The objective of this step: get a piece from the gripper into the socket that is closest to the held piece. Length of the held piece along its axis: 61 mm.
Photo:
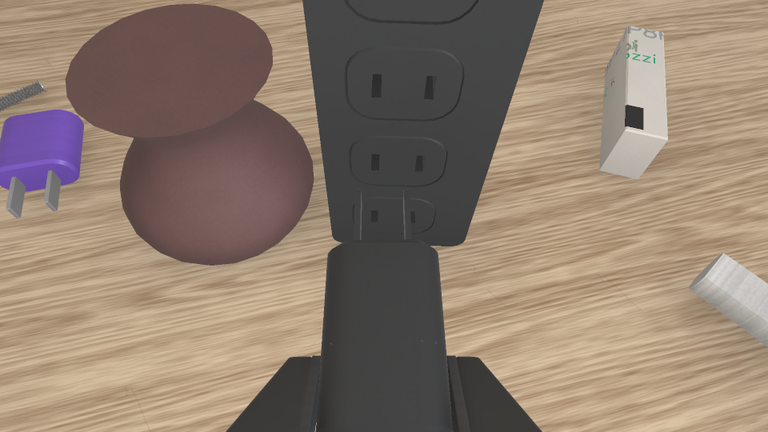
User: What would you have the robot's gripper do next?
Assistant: Move the piece 4 mm right and 1 mm farther from the camera. Then slide it straight in.

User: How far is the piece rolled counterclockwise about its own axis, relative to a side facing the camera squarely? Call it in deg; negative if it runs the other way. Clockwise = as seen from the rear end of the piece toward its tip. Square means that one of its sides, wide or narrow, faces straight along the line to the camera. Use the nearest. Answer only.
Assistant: -0.1

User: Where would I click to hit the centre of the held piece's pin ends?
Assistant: [382, 195]

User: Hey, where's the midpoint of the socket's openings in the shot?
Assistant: [397, 163]

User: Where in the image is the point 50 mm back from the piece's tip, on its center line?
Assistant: [384, 386]

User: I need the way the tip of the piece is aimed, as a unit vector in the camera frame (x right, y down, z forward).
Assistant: [-0.01, -0.82, 0.57]

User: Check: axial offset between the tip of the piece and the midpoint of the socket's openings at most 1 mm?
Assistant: No

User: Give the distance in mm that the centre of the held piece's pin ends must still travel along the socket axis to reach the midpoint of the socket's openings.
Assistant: 12 mm

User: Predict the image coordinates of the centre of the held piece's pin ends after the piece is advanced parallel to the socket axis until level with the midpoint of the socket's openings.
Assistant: [383, 160]

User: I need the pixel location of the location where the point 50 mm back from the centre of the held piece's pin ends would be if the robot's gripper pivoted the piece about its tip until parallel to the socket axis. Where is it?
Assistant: [377, 388]

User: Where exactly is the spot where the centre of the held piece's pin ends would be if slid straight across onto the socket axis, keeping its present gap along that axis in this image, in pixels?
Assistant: [397, 198]

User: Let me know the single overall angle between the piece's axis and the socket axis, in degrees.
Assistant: 2.1 degrees
